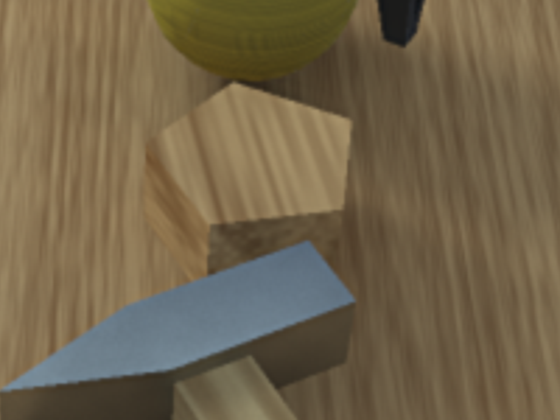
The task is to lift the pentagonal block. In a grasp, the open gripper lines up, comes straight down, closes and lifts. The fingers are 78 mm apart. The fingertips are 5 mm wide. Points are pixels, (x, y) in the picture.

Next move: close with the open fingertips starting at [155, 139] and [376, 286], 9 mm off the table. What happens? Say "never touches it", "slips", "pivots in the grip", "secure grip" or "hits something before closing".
secure grip
